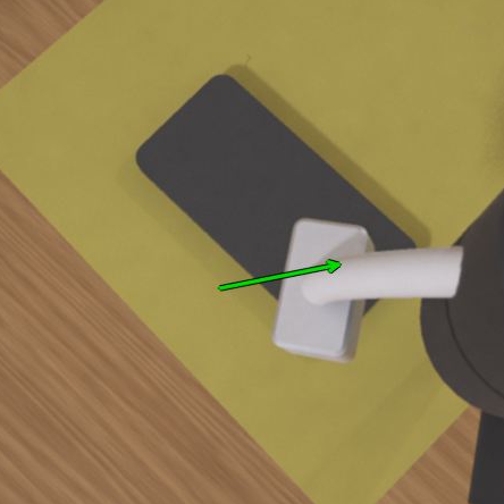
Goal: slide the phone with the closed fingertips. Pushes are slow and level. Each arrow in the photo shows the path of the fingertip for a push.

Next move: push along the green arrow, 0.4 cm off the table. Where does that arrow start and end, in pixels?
From (220, 288) to (338, 264)

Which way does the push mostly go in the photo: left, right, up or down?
right

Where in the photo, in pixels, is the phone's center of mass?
(274, 205)

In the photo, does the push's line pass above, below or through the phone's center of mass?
Below it

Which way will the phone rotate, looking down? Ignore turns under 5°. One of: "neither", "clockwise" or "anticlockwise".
anticlockwise
